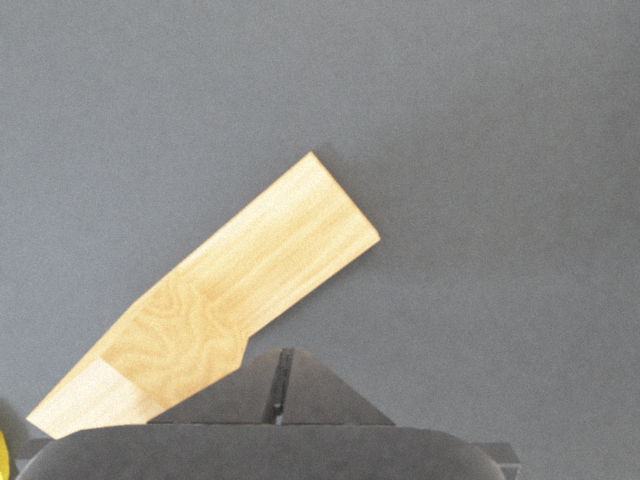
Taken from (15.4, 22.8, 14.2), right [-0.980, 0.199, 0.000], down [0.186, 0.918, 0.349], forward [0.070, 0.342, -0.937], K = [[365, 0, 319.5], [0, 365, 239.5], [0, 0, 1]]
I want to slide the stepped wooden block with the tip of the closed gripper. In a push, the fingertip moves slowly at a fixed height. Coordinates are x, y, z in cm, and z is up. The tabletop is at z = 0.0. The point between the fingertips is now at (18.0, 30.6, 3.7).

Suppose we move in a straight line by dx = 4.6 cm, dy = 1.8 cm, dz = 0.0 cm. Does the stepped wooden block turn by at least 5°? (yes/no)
yes

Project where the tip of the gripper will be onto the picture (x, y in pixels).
(180, 411)

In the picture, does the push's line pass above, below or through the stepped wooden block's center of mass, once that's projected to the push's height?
Below it
